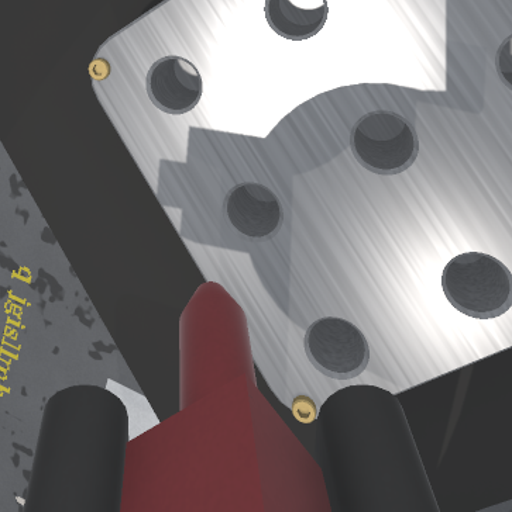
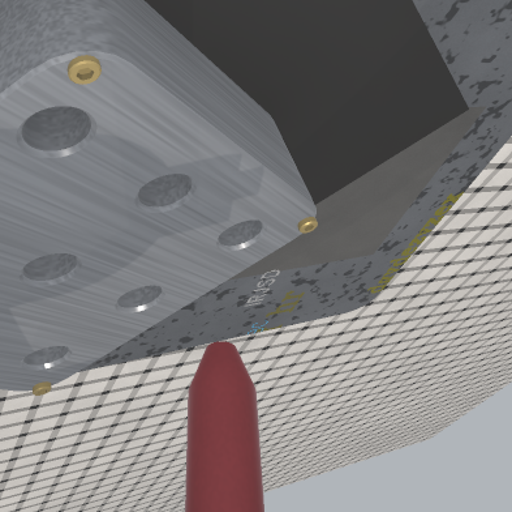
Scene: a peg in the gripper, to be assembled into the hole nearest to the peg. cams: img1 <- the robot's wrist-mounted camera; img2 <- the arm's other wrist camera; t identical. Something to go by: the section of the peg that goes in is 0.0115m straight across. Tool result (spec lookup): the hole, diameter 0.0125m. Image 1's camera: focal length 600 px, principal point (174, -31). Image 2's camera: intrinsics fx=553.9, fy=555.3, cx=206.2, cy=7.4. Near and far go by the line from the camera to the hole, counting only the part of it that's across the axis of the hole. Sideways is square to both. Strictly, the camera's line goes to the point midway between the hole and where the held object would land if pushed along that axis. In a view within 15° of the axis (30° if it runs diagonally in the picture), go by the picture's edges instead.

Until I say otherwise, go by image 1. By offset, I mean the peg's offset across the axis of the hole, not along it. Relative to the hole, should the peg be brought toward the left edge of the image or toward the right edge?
It should be brought toward the right edge.

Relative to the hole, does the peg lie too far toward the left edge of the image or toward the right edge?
It lies too far toward the left edge.

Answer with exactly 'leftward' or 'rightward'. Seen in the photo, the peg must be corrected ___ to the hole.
rightward

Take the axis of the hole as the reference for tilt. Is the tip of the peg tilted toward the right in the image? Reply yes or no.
no

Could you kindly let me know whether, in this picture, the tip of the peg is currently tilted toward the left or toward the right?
The tip is tilted toward the left.

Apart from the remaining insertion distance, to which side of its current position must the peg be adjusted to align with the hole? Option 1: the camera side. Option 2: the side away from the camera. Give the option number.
1

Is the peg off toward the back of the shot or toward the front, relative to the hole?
Toward the back

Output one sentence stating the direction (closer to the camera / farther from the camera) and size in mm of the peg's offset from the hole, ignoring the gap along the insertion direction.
The peg is 1.7 mm farther from the camera.

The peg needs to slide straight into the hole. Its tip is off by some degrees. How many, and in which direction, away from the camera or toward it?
3 degrees, toward the camera.
